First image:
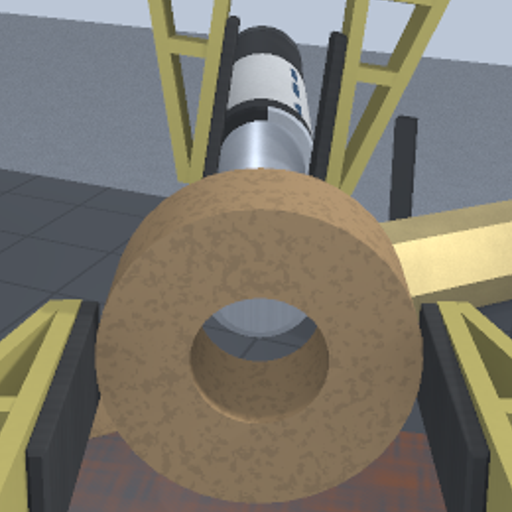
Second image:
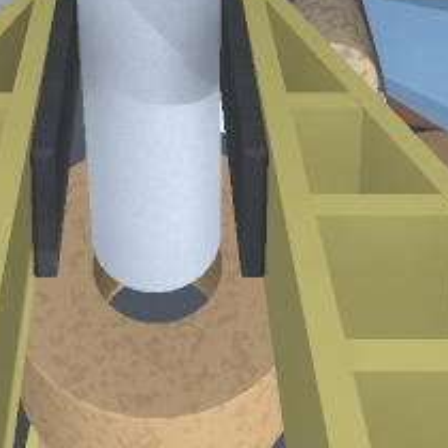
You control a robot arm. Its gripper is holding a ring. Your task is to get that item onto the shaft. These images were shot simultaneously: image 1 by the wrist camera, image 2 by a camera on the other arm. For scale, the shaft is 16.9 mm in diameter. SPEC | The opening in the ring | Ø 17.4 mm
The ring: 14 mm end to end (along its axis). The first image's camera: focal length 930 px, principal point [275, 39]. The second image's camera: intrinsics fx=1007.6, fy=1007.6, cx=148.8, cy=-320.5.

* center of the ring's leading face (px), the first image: [259, 305]
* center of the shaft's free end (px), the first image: [259, 290]
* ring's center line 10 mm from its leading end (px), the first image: [259, 344]
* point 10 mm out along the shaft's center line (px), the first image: [259, 327]
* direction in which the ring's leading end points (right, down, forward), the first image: [-0.01, -0.22, 0.97]
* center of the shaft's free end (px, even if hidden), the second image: [156, 242]
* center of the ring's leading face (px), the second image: [157, 261]
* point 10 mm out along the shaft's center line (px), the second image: [158, 295]
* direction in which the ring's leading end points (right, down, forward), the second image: [-0.02, -0.93, -0.37]
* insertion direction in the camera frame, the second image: [-0.02, -0.93, -0.37]
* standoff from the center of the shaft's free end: 3.7 mm
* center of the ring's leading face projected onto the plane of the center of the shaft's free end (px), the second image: [156, 241]
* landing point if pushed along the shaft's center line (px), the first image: [260, 292]
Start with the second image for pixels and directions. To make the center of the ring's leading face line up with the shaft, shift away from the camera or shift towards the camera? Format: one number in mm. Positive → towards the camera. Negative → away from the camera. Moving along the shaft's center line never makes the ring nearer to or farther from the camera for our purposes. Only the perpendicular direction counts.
0.2
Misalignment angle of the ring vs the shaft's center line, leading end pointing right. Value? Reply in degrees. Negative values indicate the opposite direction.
0.0
